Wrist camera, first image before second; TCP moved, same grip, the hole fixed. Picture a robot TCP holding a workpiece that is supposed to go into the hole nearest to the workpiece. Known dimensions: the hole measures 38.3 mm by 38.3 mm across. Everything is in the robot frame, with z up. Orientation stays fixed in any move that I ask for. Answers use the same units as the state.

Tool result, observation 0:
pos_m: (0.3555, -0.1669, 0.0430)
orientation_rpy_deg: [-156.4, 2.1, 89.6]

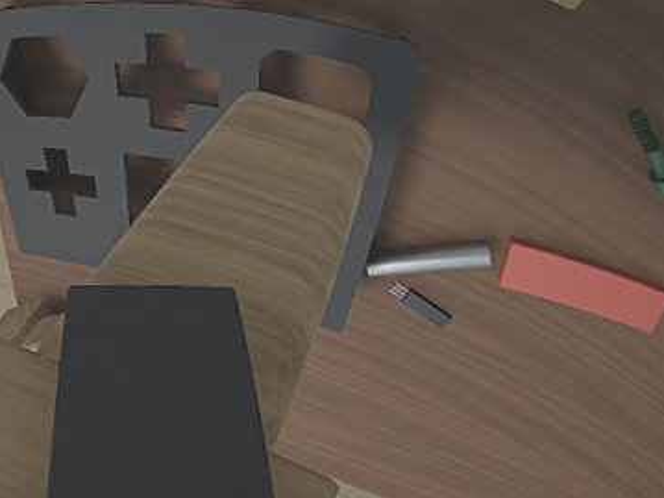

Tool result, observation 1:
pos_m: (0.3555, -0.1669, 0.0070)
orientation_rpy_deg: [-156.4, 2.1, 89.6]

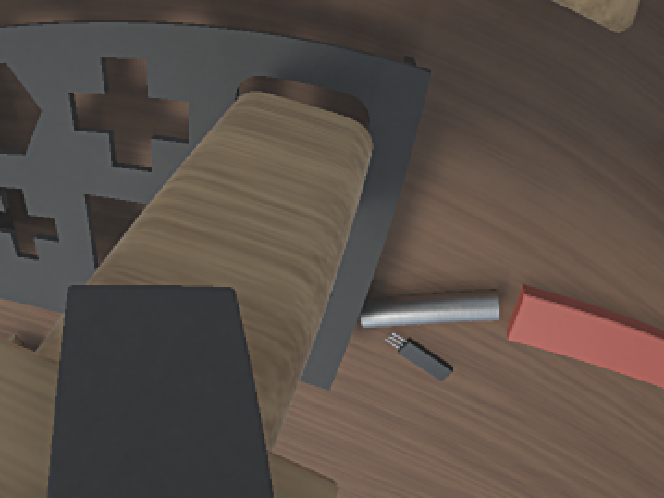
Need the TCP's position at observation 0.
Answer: (0.3555, -0.1669, 0.0430)
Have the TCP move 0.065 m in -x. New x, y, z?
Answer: (0.2905, -0.1669, 0.0070)
